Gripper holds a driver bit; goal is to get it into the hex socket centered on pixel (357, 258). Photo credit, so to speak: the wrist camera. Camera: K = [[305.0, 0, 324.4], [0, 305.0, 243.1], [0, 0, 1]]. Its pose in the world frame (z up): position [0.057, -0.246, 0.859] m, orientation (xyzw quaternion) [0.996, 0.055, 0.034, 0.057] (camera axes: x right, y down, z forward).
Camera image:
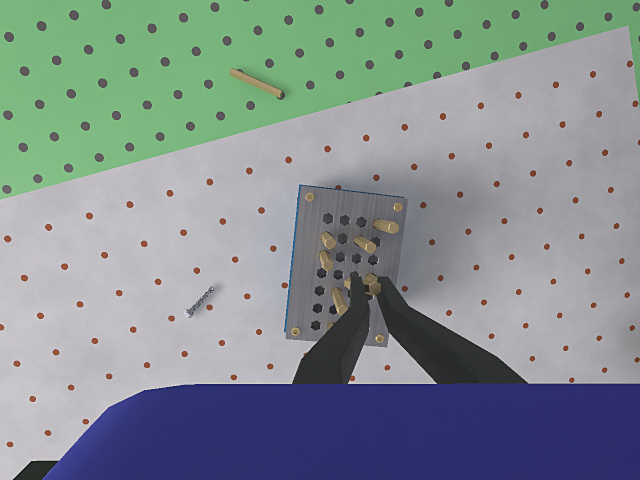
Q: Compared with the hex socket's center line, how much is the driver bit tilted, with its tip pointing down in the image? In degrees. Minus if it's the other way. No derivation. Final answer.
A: 11
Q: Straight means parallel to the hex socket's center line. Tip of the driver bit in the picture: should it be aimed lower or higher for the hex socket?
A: higher
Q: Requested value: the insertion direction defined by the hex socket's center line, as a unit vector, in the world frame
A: [0.00, 0.00, -1.00]
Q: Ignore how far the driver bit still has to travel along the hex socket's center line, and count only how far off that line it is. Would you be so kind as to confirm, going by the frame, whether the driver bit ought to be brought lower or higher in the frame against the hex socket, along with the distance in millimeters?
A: Higher, 8.3 mm
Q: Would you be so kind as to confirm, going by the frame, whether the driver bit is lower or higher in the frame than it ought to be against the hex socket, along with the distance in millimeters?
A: Lower, 8.3 mm
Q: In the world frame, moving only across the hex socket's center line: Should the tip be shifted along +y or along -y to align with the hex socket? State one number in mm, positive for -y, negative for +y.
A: -9.1
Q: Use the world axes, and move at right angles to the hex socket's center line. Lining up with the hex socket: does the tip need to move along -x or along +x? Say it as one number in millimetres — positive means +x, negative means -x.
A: 6.7
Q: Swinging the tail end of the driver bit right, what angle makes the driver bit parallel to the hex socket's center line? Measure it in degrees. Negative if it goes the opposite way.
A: -7
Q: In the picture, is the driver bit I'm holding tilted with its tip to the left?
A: Yes
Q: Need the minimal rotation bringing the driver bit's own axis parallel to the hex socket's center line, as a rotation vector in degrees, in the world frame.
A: [12, -6, 0]
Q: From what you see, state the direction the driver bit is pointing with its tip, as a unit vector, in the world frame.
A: [-0.10, -0.20, -0.97]
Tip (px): (349, 283)
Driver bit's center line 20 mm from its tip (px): (361, 285)
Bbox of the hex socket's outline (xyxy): [352, 253, 361, 263]
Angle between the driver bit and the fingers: 22°
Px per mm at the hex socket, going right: 1.7
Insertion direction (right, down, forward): [-0.06, -0.12, 0.99]
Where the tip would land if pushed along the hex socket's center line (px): (343, 273)
